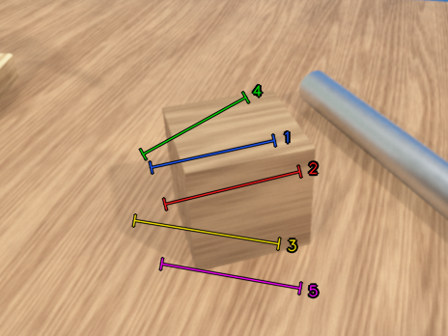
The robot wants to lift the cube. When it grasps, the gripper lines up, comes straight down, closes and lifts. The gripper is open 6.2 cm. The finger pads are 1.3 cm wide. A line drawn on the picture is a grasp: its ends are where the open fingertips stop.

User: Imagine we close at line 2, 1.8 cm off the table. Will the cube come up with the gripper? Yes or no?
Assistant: Yes
